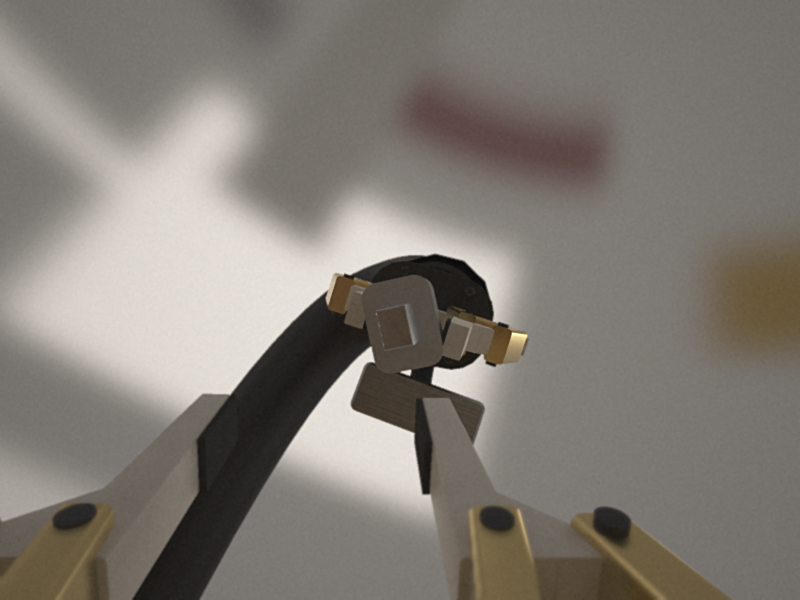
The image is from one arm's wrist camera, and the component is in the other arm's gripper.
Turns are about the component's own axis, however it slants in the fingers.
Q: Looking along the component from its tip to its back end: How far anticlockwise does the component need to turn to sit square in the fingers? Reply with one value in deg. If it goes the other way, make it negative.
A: -30
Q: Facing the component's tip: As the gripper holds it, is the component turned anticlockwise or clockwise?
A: anticlockwise
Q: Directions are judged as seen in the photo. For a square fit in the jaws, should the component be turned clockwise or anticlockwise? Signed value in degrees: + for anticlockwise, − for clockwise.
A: -30
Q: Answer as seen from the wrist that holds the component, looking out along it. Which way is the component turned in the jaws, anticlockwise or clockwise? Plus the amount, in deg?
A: clockwise, 30 deg
